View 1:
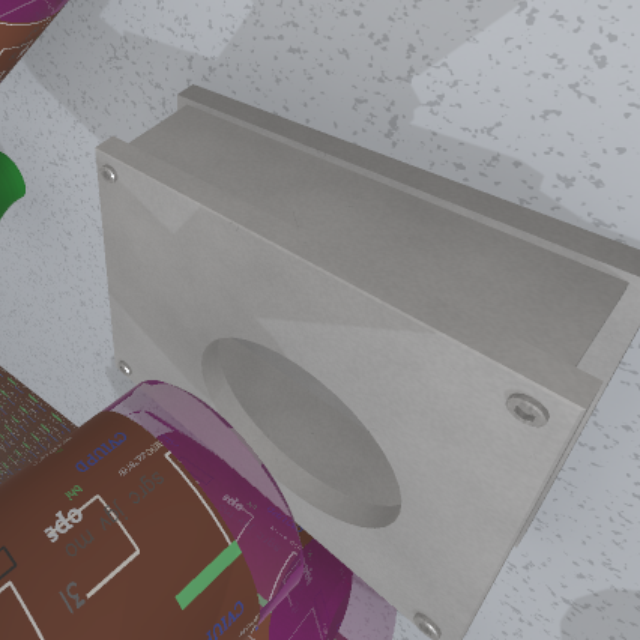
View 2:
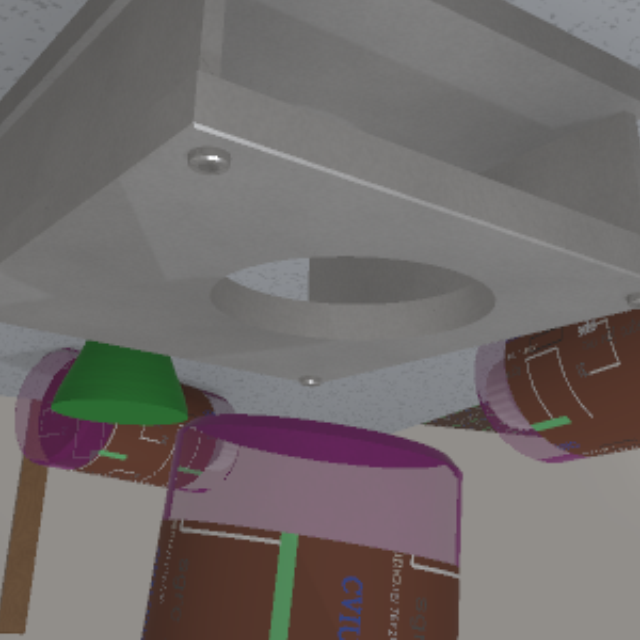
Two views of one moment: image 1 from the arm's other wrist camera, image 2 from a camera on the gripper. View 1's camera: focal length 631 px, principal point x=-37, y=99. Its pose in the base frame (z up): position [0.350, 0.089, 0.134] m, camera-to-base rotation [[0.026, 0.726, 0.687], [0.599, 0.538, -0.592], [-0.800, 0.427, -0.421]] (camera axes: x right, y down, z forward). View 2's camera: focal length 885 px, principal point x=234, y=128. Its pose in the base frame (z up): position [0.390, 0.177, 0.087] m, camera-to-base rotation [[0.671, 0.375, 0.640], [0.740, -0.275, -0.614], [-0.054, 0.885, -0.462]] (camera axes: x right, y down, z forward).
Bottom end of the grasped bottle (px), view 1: x=212, y=472
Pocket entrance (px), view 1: x=288, y=428
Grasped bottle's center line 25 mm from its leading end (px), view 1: x=132, y=542
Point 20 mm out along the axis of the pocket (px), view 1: x=237, y=485
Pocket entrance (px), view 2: x=349, y=303
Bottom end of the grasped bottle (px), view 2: x=317, y=443
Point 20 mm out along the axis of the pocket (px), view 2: x=350, y=422
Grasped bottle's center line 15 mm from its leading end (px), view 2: x=307, y=542
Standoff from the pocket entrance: 23.4 mm
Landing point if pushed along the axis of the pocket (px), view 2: x=319, y=305
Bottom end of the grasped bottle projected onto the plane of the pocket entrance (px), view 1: x=273, y=407
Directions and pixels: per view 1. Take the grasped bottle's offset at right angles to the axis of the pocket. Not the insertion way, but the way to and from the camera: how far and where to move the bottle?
2.1 mm farther from the camera
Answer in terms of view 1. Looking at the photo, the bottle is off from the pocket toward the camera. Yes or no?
Yes
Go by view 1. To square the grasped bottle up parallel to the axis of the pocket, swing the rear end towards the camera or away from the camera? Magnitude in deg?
3° away
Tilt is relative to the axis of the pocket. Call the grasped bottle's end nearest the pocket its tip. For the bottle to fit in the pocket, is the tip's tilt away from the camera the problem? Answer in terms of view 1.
Yes
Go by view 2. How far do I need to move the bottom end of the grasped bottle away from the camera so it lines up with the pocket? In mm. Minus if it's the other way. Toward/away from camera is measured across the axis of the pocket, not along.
-1.2
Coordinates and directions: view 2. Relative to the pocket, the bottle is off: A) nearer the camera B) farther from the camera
B
